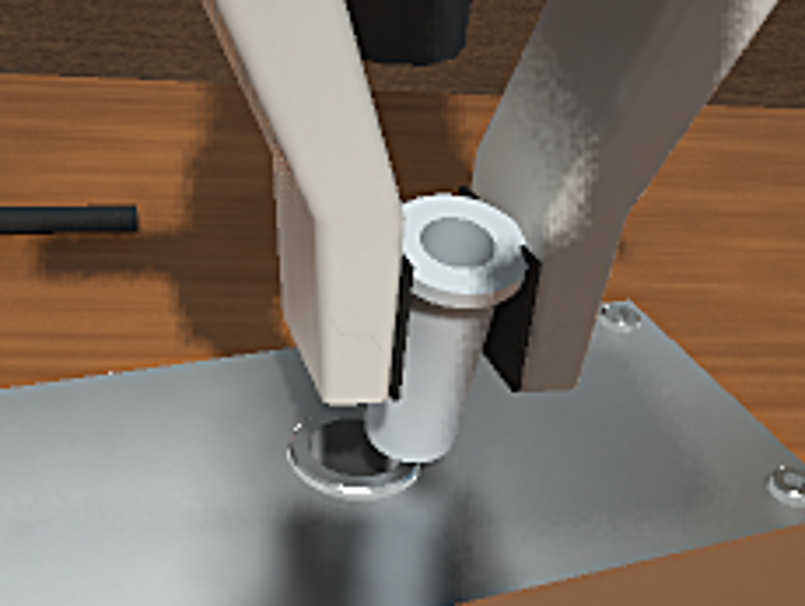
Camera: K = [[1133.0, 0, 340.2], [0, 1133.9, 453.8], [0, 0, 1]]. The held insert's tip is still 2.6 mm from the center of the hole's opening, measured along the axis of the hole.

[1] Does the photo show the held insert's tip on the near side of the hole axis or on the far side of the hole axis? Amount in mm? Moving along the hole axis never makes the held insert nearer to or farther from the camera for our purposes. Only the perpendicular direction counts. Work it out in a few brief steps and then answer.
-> Tip at (410, 427), hole at (356, 446)
Gap along the axis ≈ 2.6 mm
Pushed straight in, it lands at (407, 443)
Its miss has a component of 10.3 px to the far side
Scale that way ≈ 4.94 px/mm
Offset = 10.3 / 4.94 = 2.1 mm
Final answer: far side, 2.1 mm
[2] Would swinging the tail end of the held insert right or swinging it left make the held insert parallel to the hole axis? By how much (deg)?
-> left, 3°
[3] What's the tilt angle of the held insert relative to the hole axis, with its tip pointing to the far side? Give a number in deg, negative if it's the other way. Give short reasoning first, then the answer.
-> Tip at (410, 427)
20 mm back along its center line: (440, 310)
If it were straight, that would be at (432, 286)
The difference has a component of 19.5 px to the near side
At about 4.57 px/mm, that's 19.5 / 4.57 = 4.3 mm
Its tail end leans asin(4.3 / 20) = 12° that way, so its tip points to the far side
Final answer: 12
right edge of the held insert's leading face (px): (454, 435)
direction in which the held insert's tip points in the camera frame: [-0.12, 0.62, 0.78]
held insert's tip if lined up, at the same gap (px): (358, 430)
